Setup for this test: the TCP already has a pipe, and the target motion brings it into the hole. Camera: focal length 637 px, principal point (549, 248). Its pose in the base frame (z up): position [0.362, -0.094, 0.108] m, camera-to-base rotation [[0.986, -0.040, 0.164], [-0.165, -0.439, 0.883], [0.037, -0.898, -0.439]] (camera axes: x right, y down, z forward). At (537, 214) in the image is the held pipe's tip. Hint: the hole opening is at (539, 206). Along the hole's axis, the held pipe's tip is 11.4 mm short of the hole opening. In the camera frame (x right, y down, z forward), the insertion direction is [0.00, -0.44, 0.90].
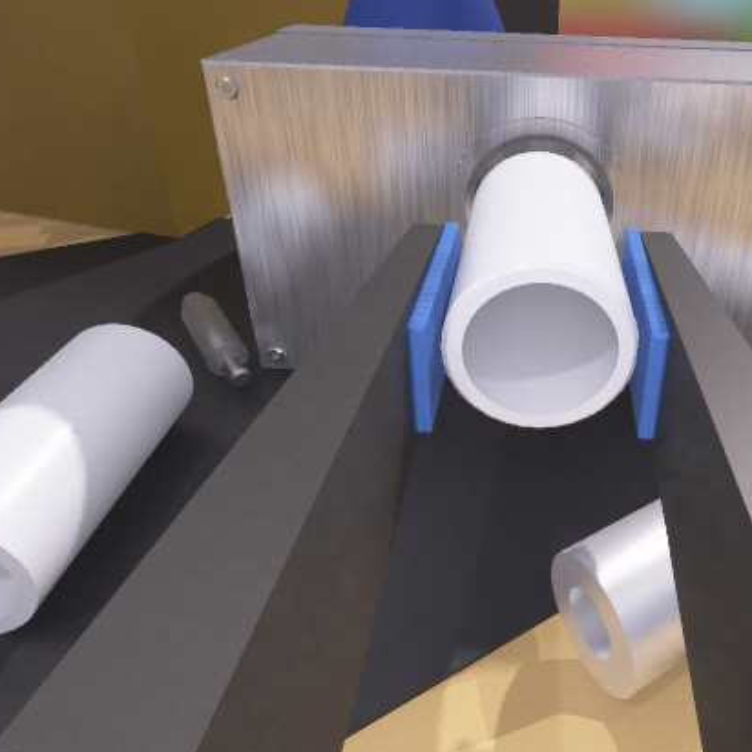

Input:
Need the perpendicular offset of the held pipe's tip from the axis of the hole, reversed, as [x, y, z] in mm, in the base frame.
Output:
[0.1, 0.0, -2.8]
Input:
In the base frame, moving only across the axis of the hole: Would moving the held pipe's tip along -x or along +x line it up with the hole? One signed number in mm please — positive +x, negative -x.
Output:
0.1
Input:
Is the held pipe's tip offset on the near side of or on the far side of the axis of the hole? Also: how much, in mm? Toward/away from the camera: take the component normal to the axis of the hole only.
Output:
near side, 2.8 mm
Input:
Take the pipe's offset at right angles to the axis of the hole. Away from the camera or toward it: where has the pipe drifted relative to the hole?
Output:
Toward it
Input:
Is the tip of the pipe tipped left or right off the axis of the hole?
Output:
left
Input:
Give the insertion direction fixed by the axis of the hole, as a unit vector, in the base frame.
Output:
[0.17, 0.99, 0.00]
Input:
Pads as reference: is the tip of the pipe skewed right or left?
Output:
left
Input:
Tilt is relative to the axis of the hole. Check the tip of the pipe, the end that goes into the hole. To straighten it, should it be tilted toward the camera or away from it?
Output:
Toward the camera
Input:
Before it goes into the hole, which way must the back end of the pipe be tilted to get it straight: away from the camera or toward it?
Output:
The back end must be tilted 2° away from the camera.
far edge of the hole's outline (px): (536, 265)
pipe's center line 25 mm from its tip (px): (538, 265)
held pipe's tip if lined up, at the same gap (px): (538, 226)
